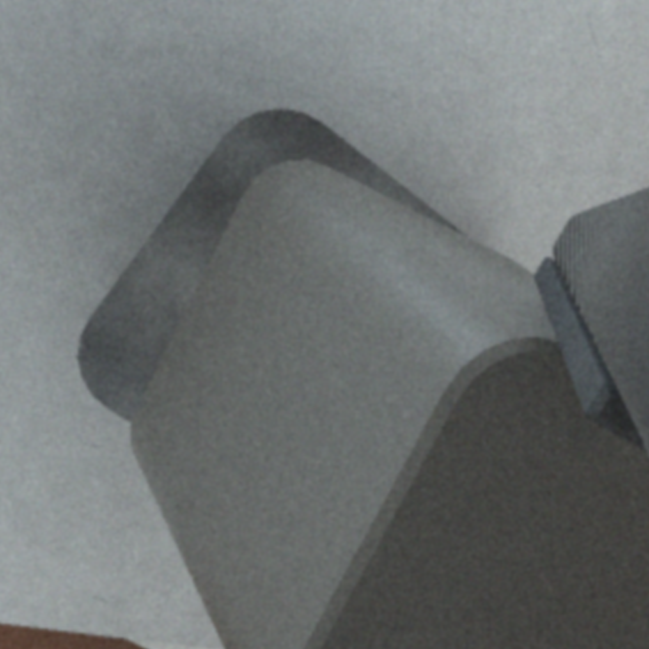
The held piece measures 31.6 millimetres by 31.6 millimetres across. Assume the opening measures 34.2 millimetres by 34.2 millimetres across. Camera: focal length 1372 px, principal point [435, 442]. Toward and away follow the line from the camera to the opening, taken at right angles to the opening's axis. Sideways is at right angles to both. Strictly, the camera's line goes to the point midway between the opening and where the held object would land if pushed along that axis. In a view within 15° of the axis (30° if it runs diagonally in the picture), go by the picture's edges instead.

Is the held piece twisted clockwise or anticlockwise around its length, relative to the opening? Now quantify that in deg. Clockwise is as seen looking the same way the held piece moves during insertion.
anticlockwise, 10°

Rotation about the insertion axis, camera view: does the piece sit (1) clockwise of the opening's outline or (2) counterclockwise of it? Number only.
2

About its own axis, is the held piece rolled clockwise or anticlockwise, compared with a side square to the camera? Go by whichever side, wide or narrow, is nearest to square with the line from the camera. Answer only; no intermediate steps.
anticlockwise

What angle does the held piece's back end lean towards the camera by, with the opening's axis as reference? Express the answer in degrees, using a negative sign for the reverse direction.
-5

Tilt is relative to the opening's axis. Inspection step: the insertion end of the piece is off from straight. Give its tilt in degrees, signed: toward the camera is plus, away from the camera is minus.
5°

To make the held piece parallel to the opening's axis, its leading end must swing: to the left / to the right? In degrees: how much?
right, 5°

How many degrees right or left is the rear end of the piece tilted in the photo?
5° right.

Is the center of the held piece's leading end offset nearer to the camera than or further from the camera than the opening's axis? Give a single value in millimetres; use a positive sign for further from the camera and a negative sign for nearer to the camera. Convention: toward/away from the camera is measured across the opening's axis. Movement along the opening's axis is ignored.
1.1

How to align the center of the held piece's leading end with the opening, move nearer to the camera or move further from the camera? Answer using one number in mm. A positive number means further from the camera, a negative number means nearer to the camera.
-1.1
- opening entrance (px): [300, 329]
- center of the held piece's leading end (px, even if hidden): [340, 367]
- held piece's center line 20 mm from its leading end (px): [419, 456]
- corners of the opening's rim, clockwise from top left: [266, 78], [534, 288], [330, 544], [48, 373]
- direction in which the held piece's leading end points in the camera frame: [-0.37, -0.40, 0.84]

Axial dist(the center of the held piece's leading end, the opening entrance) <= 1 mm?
no
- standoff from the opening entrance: 10.6 mm
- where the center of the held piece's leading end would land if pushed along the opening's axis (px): [318, 331]
